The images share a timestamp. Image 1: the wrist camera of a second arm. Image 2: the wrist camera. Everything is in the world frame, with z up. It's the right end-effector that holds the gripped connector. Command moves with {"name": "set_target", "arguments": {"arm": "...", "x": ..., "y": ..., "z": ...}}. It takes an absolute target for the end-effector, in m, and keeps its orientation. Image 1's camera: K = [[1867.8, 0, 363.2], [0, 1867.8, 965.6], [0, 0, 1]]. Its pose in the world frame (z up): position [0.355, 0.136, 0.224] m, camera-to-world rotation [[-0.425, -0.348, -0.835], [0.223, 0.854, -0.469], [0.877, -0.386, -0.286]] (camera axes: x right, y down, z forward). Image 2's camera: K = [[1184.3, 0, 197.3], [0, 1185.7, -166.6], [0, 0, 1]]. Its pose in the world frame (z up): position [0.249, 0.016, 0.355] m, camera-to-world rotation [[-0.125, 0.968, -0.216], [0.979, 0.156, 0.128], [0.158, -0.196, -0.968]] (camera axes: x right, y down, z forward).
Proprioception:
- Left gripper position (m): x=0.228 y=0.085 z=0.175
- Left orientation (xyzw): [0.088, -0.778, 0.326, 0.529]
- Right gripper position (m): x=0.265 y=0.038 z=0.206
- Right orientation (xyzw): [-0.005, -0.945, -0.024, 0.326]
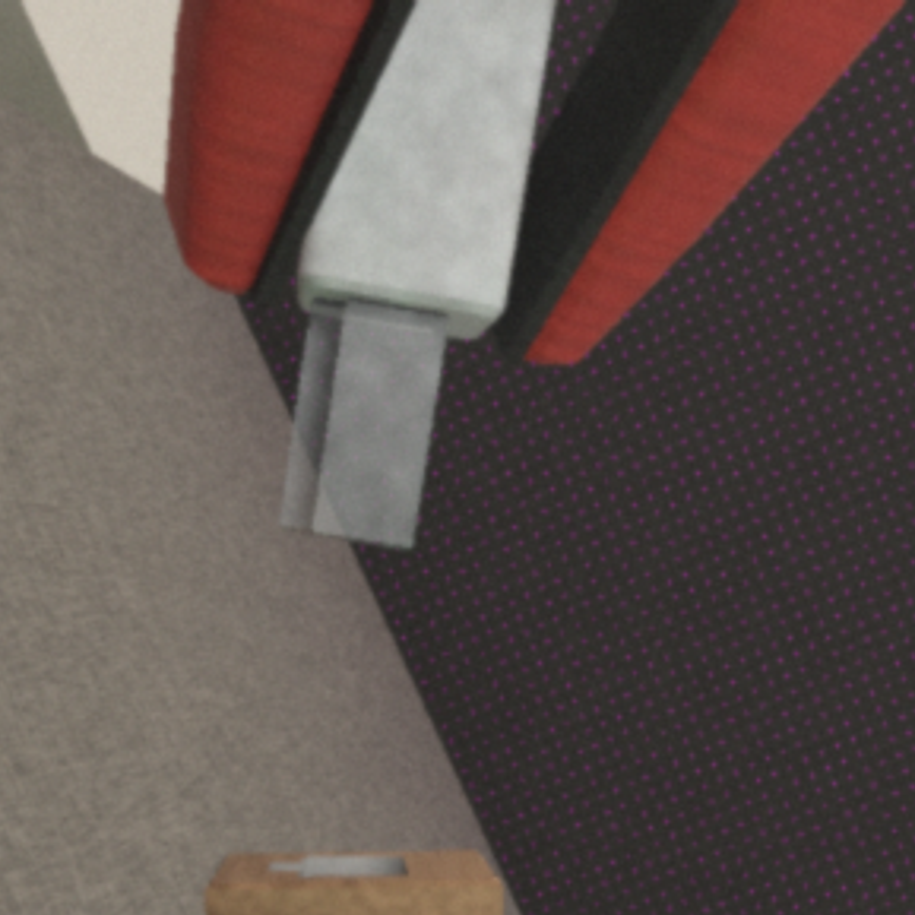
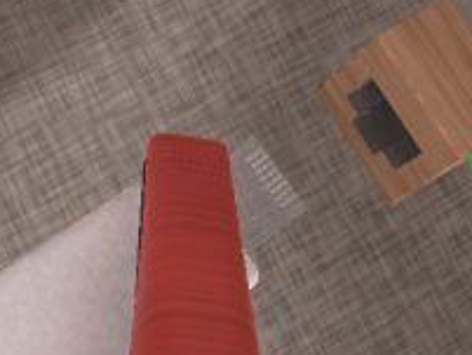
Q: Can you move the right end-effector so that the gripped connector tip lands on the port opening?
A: {"name": "set_target", "arguments": {"arm": "right", "x": 0.256, "y": 0.056, "z": 0.197}}

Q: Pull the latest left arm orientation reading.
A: [0.088, -0.778, 0.326, 0.529]

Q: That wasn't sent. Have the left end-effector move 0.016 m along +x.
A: {"name": "set_target", "arguments": {"arm": "left", "x": 0.244, "y": 0.085, "z": 0.175}}
